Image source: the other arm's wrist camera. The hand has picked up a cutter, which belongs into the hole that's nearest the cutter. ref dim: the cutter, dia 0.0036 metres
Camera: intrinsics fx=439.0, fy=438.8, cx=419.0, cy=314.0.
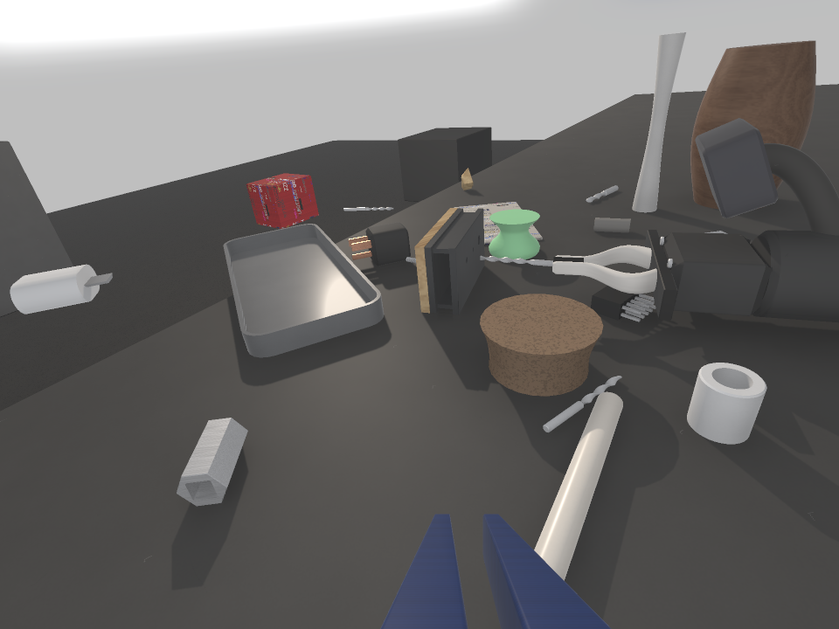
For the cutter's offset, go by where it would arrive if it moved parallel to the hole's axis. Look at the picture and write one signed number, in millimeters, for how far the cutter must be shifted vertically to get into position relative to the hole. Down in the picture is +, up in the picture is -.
+2 mm
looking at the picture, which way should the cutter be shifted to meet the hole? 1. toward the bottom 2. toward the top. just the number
1
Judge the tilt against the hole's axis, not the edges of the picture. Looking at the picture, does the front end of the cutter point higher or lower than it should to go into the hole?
higher
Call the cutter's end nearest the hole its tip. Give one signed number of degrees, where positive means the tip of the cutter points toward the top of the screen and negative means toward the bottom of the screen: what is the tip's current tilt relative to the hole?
2
